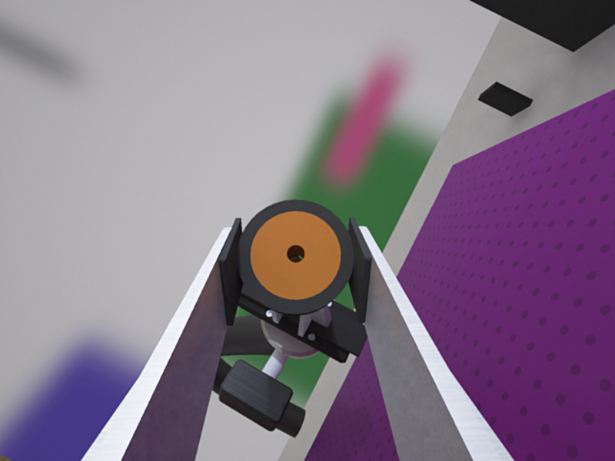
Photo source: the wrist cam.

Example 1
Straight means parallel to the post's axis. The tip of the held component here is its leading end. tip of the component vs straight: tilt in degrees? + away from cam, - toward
+5°
